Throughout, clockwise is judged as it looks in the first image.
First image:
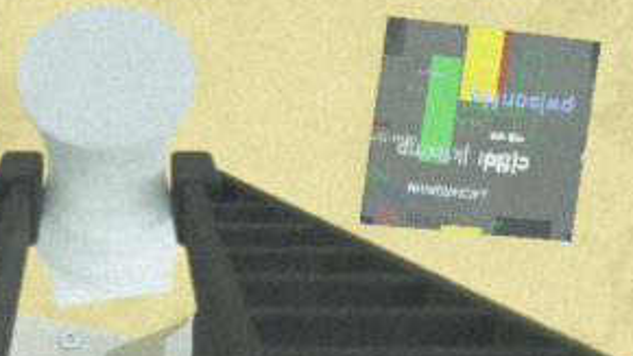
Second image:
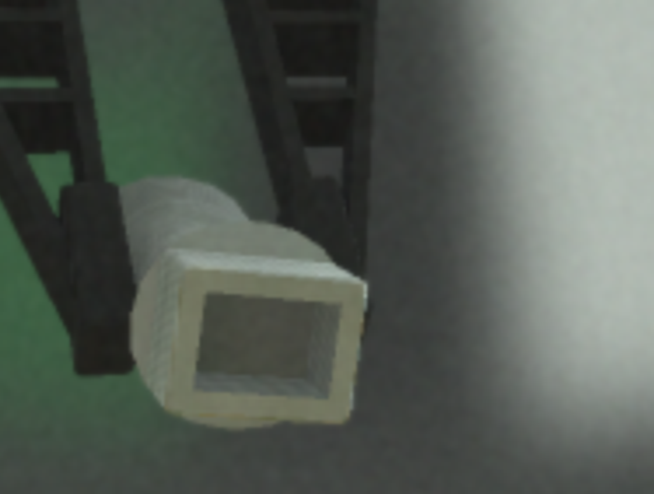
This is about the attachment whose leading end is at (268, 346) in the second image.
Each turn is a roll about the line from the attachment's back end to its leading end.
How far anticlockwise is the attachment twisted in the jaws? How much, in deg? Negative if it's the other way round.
8

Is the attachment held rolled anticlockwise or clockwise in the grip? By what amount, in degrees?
8° anticlockwise
